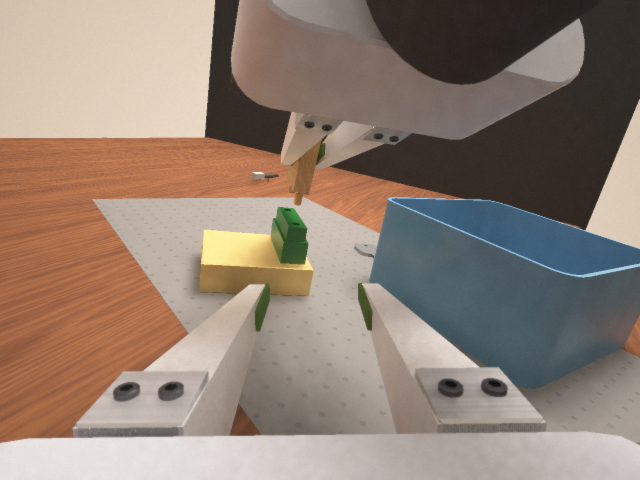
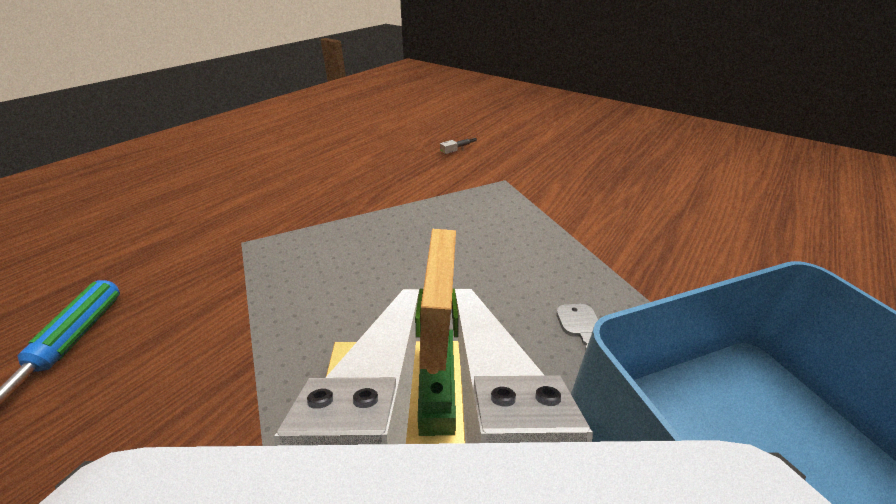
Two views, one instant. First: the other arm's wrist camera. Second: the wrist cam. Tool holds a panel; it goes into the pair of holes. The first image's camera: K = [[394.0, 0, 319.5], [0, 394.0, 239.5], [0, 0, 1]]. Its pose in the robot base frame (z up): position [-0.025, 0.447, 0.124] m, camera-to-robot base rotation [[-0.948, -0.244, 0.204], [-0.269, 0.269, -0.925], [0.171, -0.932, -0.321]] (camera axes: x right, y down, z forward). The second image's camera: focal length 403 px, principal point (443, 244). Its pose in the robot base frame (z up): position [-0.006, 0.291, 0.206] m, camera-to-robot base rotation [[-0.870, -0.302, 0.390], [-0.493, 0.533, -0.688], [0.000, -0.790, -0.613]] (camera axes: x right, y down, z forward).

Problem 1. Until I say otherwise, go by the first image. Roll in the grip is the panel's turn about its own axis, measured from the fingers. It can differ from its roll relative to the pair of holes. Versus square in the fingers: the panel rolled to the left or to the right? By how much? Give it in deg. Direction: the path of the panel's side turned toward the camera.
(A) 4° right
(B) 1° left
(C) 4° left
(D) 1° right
C
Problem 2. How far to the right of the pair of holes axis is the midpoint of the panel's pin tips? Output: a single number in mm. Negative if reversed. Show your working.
Bottom at (294, 198), pair of holes at (291, 216)
Gap along the axis ≈ 13.4 mm
Pushed straight in, it lands at (291, 216)
Its miss has a component of 0.3 px to the left
Scale that way ≈ 1.41 px/mm
Offset = 0.3 / 1.41 = 0.2 mm
Answer: -0.2
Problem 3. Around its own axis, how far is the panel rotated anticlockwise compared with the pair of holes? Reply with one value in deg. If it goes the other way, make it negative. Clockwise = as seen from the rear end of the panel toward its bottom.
-4
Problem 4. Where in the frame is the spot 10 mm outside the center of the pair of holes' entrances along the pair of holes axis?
(293, 202)
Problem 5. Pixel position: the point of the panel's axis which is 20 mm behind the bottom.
(300, 170)
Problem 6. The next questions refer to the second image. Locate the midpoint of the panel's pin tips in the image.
(435, 338)
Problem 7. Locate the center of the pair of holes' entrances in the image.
(436, 356)
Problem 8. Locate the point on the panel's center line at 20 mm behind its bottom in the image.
(437, 308)
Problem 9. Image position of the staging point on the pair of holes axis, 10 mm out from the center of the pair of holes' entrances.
(436, 343)
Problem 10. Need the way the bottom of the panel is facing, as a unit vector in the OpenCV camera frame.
[-0.05, 0.79, 0.62]
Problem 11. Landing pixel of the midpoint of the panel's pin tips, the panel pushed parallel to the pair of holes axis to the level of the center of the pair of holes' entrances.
(436, 356)
